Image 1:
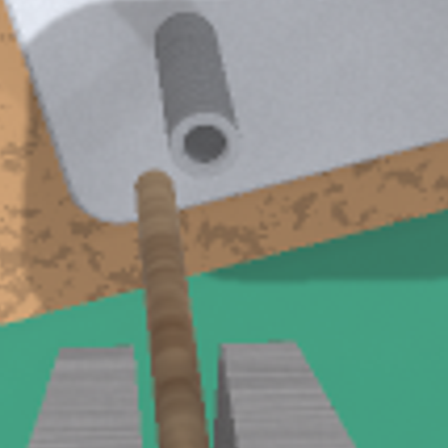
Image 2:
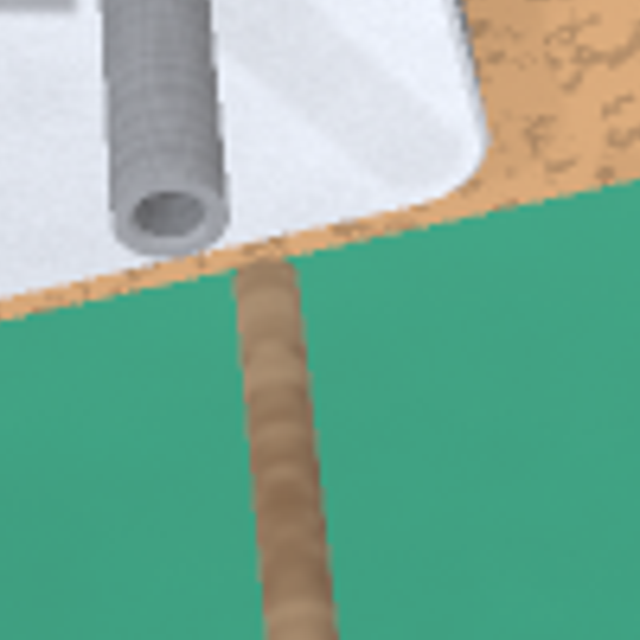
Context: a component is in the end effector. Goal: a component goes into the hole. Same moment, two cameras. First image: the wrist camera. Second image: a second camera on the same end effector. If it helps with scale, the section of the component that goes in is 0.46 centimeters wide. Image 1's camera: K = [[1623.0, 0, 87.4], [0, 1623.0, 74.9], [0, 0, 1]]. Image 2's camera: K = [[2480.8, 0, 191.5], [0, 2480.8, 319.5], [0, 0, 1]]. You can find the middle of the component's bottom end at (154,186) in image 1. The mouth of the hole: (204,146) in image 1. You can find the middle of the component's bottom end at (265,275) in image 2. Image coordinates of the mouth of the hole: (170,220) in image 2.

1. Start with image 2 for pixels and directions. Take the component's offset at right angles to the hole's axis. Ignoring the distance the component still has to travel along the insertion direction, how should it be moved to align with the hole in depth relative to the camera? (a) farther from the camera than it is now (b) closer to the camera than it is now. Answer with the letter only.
a

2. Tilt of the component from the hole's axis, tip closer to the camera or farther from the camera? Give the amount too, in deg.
0°
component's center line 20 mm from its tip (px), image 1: (164,274)
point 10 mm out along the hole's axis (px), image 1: (211,184)
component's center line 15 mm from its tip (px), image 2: (282,442)
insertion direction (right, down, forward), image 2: [-0.06, -0.76, 0.64]
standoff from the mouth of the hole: 7.2 mm
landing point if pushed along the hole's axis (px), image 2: (258,202)
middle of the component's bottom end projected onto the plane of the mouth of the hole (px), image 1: (151,158)

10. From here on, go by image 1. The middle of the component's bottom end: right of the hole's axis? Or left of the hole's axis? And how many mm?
6.6 mm left

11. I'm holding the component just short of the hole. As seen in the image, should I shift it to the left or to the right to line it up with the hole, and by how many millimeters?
To the right, 6.6 mm
